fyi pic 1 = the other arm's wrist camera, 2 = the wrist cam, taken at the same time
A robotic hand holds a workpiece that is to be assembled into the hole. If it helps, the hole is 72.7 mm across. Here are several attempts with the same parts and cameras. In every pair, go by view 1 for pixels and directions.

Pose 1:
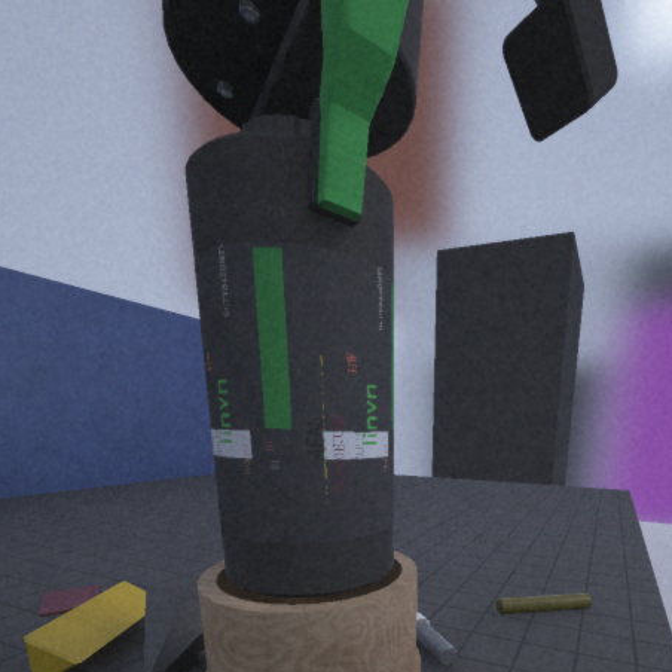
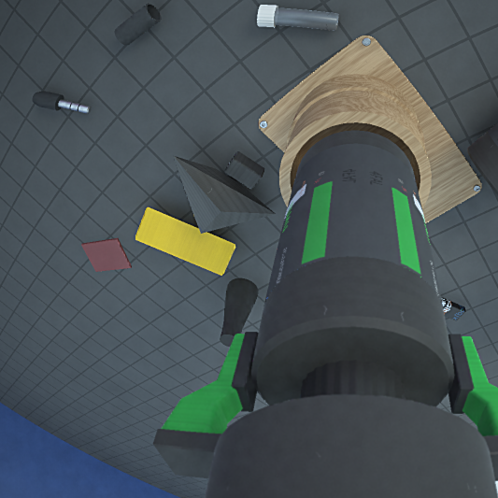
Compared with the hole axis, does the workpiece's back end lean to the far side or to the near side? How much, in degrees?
0°

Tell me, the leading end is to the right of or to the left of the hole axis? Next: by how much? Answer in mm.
0.0 mm

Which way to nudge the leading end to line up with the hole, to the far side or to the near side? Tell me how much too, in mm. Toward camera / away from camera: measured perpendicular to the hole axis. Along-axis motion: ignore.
0.0 mm

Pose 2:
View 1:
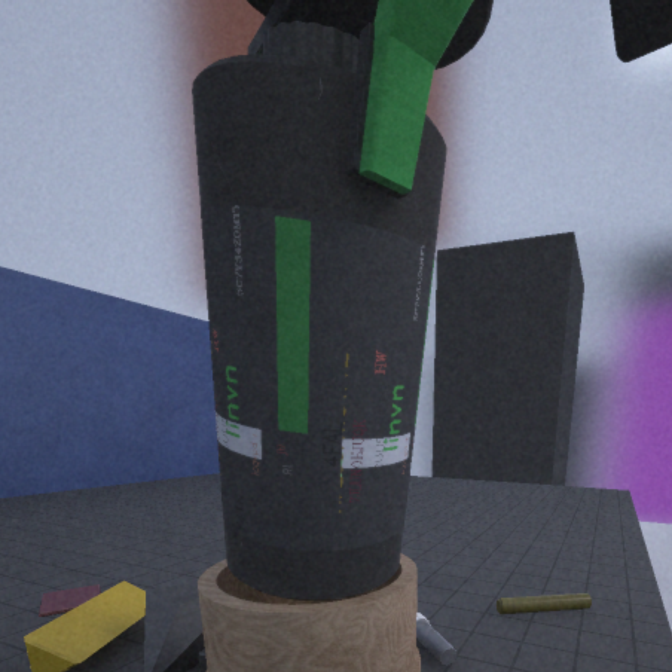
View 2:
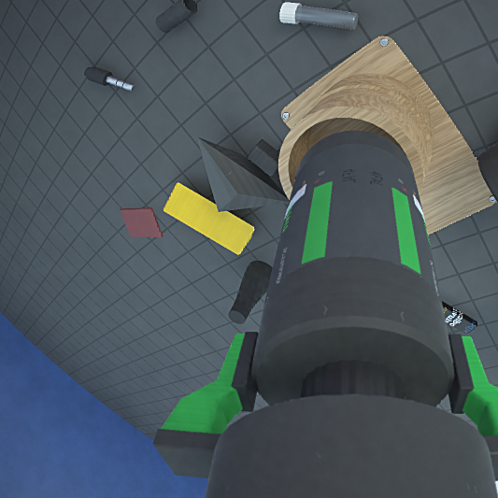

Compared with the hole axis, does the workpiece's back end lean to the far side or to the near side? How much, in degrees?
11° to the near side

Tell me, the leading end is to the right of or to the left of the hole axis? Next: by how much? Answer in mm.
1.6 mm right

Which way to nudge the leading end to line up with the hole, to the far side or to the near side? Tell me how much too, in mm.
5.1 mm to the far side

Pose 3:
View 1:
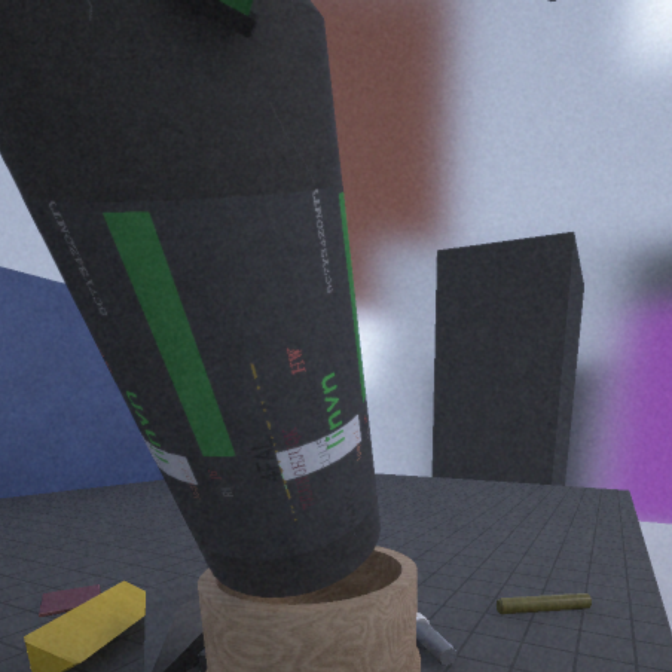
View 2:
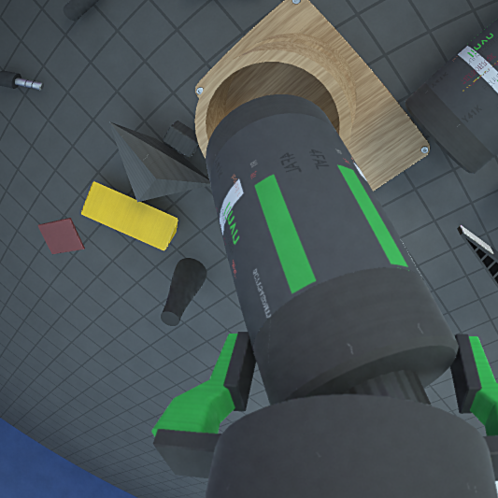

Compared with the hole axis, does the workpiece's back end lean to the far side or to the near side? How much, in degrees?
27° to the near side

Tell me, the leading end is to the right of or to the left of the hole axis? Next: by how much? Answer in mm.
5.7 mm left

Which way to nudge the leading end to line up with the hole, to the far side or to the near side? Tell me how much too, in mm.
3.8 mm to the far side
